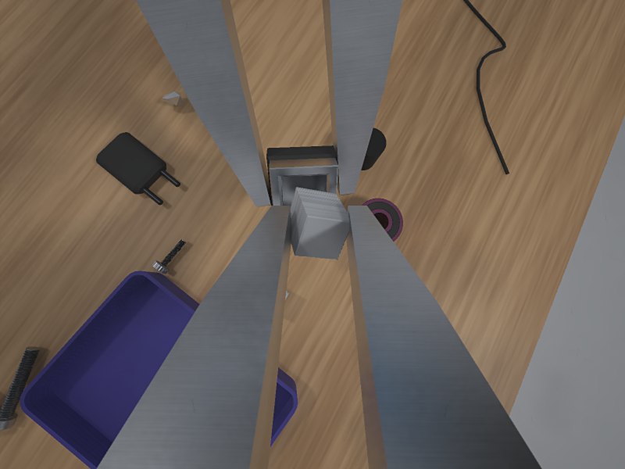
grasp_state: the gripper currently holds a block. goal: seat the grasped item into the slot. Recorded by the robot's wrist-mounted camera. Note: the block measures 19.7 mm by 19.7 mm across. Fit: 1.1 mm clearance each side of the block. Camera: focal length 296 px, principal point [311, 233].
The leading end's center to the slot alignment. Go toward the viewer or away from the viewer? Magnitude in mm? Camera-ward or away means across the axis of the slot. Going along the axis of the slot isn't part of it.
3 mm toward
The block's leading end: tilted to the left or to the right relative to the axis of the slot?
Left
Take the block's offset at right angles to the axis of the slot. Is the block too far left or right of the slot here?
right
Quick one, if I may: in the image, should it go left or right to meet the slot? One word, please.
left
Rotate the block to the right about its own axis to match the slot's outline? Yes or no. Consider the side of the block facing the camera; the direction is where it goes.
No
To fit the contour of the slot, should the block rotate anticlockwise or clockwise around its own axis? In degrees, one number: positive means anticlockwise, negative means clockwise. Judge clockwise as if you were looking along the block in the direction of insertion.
+17
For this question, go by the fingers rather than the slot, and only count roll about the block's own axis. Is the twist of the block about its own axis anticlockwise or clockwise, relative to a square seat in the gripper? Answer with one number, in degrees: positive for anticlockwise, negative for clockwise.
-17
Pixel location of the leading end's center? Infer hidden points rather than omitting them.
[310, 208]
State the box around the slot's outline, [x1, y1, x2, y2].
[280, 176, 327, 217]
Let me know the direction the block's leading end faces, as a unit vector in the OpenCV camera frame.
[-0.21, -0.56, 0.80]
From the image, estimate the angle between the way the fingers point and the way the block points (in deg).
14
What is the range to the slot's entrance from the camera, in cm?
14.6 cm
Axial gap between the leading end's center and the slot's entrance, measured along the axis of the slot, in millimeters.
6 mm
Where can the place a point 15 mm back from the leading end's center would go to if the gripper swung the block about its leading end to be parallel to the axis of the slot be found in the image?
[313, 226]
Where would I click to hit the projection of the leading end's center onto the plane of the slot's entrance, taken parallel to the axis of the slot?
[309, 202]
